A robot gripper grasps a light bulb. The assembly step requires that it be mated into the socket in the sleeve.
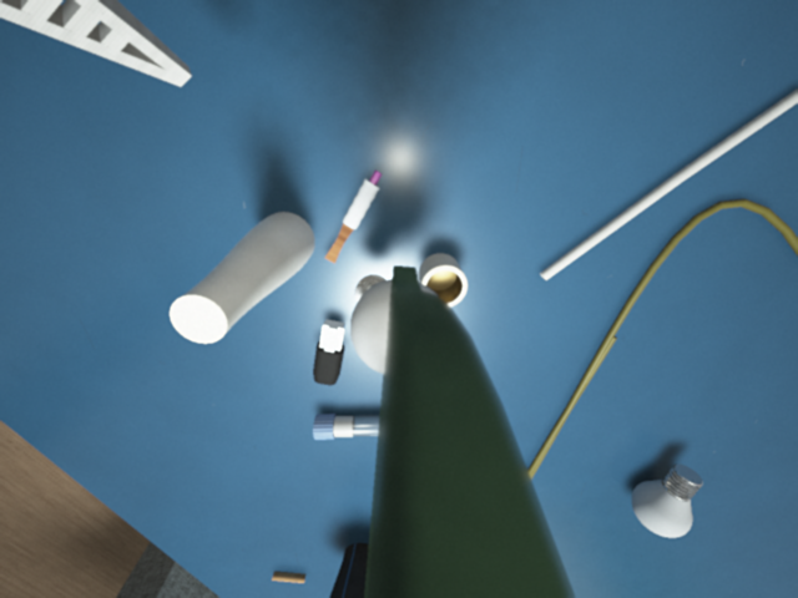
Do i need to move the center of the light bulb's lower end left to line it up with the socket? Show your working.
Leading end at [372, 290], socket at [444, 287]
Gap along the axis ≈ 7.3 mm
Pushed straight in, it lands at [372, 284]
Its miss has a component of 70.7 px left
Scale that way ≈ 2.08 px/mm
Offset = 70.7 / 2.08 = 34.0 mm
So: No
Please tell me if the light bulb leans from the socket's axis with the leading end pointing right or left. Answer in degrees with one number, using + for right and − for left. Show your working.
Leading end at [372, 290]
20 mm back along its center line: [384, 307]
If it were straight, that would be at [369, 310]
The difference has a component of 15.7 px right
At about 2.46 px/mm, that's 15.7 / 2.46 = 6.4 mm
Its back end leans asin(6.4 / 20) = 19° that way, so its leading end points left
So: -19
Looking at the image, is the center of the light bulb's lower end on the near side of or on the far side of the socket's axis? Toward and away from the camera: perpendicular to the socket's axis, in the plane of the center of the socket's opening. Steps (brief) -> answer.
Leading end at [372, 290], socket at [444, 287]
Gap along the axis ≈ 7.3 mm
Pushed straight in, it lands at [372, 284]
Its miss has a component of 11.3 px to the near side
Scale that way ≈ 1.9 px/mm
Offset = 11.3 / 1.9 = 5.9 mm
So: Near side
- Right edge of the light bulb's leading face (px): [387, 286]
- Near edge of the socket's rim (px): [443, 270]
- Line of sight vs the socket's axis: 25 deg
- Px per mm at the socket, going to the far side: 1.9
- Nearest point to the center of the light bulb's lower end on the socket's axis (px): [446, 293]
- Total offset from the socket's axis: 34.5 mm
